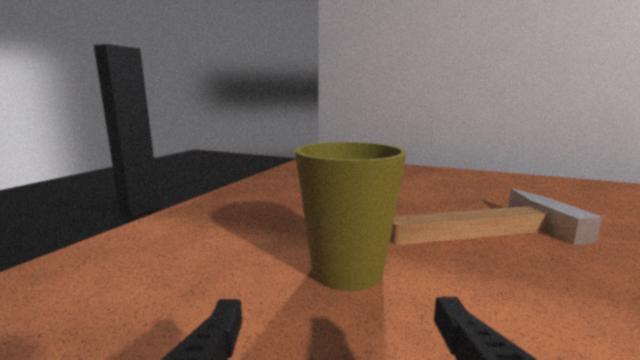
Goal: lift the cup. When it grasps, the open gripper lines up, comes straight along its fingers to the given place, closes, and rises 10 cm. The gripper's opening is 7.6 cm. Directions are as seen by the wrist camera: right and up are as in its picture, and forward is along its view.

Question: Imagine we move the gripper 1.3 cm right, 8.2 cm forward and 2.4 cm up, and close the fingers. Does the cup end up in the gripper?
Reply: No.
